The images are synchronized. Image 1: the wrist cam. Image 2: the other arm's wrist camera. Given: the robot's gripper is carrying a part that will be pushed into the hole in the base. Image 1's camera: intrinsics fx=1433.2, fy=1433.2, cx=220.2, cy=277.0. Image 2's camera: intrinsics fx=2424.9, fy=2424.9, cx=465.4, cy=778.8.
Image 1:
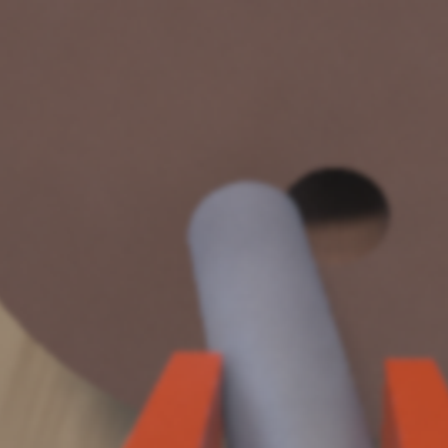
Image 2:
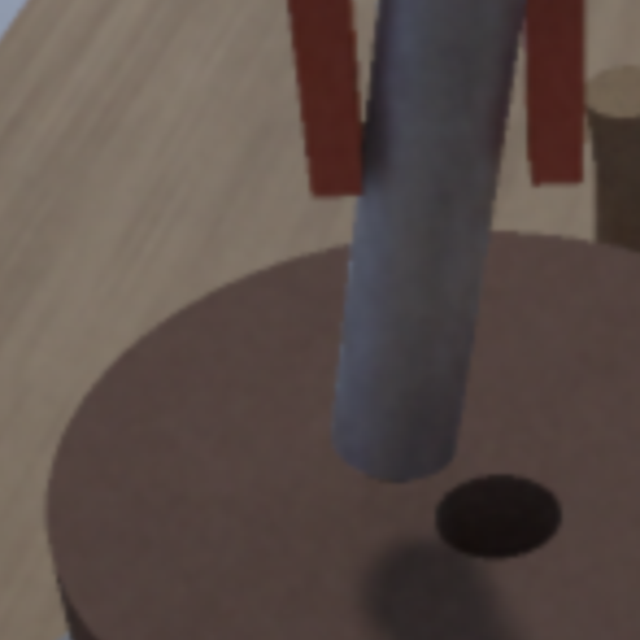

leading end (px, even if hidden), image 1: [243, 226]
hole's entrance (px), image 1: [334, 216]
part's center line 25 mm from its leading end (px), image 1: [266, 315]
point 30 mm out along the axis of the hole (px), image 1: [335, 322]
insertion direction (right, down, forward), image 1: [0.06, -0.52, 0.85]
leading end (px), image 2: [392, 451]
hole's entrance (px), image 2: [498, 516]
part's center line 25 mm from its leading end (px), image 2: [412, 295]
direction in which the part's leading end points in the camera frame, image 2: [-0.13, 0.69, 0.71]
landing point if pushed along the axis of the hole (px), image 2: [397, 506]
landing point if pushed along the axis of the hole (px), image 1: [246, 196]
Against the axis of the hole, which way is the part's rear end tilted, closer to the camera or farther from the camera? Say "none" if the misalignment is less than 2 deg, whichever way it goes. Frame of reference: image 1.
none
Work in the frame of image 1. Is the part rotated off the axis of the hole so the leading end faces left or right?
left
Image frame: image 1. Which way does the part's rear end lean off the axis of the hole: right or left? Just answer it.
right
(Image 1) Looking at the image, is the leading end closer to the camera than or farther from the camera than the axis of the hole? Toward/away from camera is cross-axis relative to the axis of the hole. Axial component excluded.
closer
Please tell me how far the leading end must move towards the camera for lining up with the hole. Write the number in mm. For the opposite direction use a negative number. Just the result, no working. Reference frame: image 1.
-2.9
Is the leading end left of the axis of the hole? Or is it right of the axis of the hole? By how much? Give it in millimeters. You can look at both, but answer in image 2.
13.6 mm left
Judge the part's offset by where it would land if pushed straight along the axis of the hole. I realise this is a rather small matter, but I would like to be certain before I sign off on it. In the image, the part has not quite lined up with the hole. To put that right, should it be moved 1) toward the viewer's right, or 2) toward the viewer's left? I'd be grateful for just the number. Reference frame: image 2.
1
